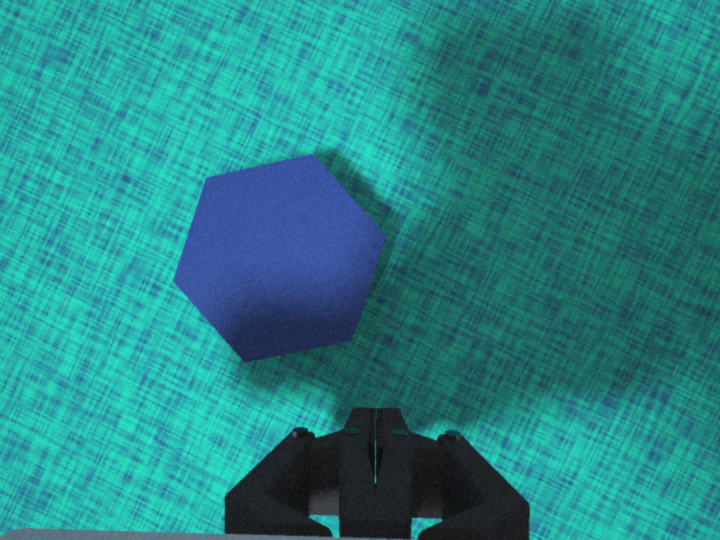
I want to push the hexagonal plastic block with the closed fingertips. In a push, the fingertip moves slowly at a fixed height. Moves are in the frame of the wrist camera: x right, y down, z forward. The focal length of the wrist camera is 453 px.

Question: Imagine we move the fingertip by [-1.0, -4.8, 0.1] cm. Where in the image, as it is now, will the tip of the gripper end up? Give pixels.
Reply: [347, 301]

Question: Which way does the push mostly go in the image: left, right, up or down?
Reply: up

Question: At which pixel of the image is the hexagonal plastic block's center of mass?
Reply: [287, 259]

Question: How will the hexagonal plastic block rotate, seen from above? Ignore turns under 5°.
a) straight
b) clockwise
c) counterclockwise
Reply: c

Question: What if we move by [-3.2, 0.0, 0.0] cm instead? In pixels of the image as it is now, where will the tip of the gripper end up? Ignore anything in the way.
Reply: [286, 434]

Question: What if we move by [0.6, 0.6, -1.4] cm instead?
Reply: [394, 469]
